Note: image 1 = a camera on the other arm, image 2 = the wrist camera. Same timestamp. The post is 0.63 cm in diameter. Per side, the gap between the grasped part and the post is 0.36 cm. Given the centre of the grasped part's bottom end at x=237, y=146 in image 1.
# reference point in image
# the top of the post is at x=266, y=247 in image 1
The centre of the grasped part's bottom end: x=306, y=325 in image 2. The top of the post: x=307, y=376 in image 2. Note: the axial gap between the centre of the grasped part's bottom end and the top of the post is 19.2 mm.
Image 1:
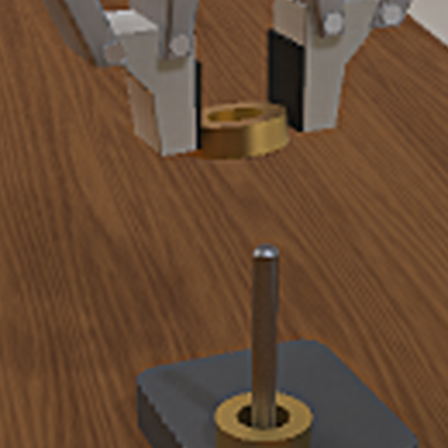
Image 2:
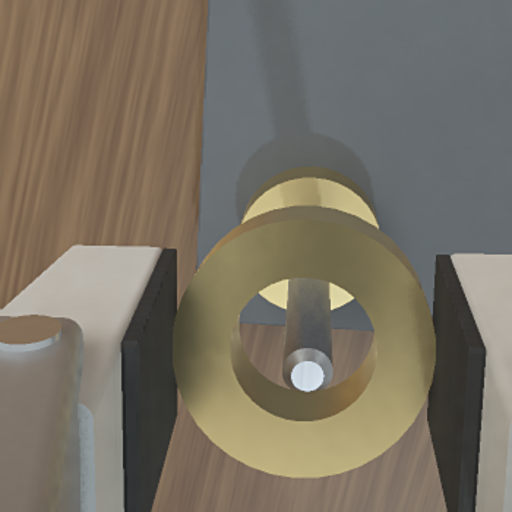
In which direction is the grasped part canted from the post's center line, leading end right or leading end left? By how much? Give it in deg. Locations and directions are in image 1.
Right, 5°
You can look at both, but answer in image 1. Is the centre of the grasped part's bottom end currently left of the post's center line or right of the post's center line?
Left
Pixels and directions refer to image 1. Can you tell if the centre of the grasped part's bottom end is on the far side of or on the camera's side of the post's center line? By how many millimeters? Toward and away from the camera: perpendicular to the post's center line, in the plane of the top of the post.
Far side, 14 mm
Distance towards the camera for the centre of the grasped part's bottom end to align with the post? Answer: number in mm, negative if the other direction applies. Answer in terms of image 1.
14
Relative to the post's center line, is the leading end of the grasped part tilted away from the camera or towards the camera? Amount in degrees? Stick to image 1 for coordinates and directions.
Towards, 6°
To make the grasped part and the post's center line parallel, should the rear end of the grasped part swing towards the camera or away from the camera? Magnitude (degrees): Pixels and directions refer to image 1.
Towards, 6°
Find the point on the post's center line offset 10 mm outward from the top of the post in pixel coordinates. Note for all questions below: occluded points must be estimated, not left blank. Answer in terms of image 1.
x=266, y=206
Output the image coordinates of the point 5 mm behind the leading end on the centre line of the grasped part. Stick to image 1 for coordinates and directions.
x=235, y=125
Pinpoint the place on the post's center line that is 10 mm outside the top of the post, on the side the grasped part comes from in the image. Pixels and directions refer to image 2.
x=306, y=419
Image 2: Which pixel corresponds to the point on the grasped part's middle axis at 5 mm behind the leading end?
x=304, y=341
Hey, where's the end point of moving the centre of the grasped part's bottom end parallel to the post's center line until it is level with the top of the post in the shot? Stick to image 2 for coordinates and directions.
x=308, y=255
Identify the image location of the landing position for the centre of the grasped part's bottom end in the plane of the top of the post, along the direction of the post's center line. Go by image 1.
x=237, y=223
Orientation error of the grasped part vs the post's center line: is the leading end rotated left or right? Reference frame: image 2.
Right
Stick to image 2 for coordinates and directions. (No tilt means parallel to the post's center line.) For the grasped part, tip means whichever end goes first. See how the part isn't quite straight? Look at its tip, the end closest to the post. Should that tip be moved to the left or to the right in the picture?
Left
